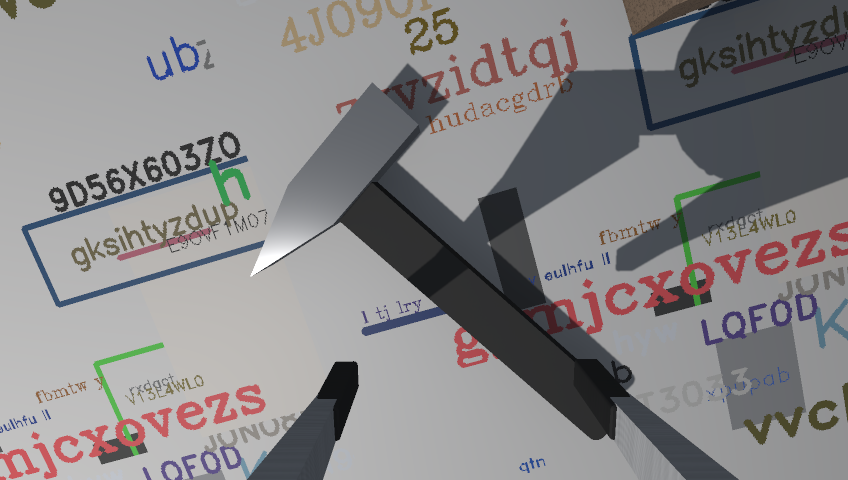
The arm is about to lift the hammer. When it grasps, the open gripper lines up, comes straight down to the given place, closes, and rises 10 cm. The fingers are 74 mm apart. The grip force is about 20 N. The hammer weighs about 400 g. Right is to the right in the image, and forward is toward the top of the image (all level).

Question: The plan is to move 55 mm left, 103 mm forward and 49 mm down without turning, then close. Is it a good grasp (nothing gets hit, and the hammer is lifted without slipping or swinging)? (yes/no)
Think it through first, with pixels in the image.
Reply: Open fingertips: [248, 95] and [418, 90]
Their height above the table: 12 mm
Way in: clear.
The fingers overlap it by 13 mm from their tips.
They only catch its edge, so the first finger pushes it aside.
Answer: no
